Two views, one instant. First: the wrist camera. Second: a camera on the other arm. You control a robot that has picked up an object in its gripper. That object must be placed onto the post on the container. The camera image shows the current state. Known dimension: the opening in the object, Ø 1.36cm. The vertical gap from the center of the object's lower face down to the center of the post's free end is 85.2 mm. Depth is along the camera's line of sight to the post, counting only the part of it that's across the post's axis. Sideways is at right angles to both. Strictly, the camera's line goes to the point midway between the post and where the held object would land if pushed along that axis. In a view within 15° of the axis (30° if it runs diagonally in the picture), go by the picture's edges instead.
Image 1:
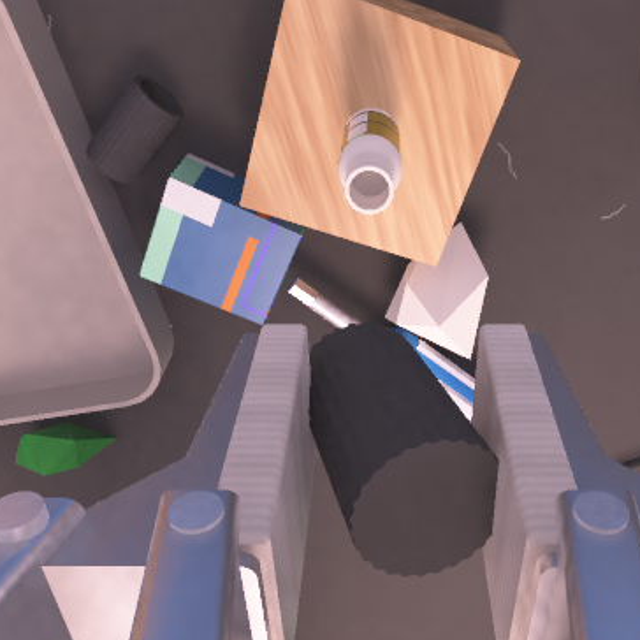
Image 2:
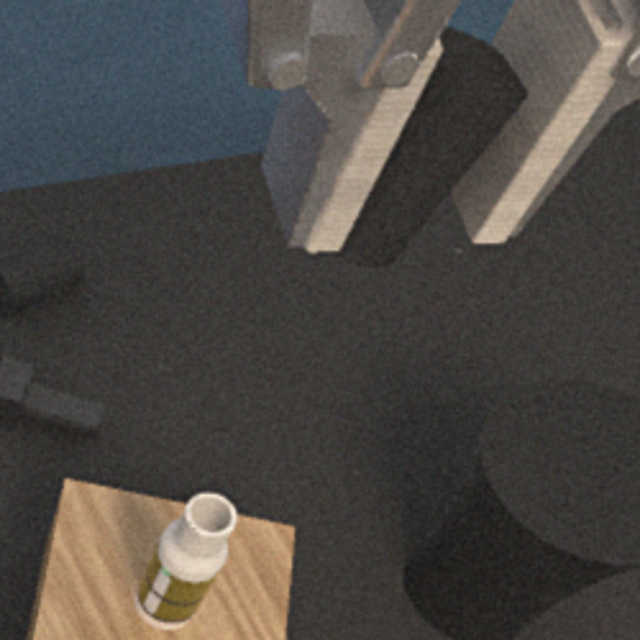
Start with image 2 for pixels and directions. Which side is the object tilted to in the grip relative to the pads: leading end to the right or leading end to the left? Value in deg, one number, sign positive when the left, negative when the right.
16
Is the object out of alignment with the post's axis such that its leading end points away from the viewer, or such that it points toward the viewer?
Toward
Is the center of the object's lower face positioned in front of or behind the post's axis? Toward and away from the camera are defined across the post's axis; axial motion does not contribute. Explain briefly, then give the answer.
Image 2: leading end at [348, 232], post at [211, 514]
Image 1: leading end at [359, 380], post at [369, 190]
Let g be the gap along the axis, d the offset away from image 2's camera, and s the offset to the right in image 2
s ≈ -1.6 mm
In image 2 it looks 51.4 mm out along the axis: 0.58 g + 0.81 d = 51.4
In image 1 it looks 25.7 mm out along the axis: 0.33 g - 0.8 d + 0.49 s = 25.7
Solving: g = 85.6 mm, d = 2.2 mm
Answer: Behind
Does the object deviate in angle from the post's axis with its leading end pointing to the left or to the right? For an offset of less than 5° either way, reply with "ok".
Left
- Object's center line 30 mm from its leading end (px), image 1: [430, 508]
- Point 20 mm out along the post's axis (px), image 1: [367, 222]
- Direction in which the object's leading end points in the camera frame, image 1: [-0.28, -0.47, 0.84]
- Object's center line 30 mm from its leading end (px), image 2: [474, 65]
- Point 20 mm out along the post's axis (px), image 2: [236, 466]
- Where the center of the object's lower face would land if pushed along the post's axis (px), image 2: [208, 504]
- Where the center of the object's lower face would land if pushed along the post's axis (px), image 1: [369, 179]
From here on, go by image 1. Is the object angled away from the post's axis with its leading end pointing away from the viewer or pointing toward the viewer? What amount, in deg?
Away, 7°
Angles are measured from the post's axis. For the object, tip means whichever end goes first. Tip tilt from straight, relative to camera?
7° away from the camera.
